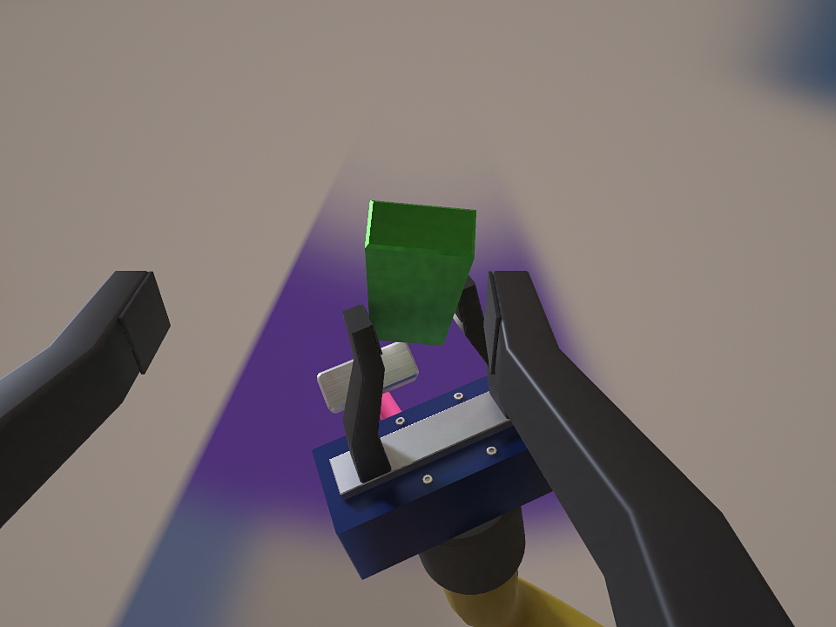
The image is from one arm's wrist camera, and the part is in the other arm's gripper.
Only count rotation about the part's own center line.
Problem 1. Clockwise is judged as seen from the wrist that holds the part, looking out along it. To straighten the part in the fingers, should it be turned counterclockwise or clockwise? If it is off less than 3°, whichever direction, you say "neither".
clockwise

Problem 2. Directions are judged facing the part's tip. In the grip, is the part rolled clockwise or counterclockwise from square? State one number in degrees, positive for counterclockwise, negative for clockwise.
-27

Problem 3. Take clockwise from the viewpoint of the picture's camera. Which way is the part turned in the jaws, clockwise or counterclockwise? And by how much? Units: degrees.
27° clockwise

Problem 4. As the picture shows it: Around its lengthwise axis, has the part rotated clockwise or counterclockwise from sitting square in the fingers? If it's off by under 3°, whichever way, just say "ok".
clockwise
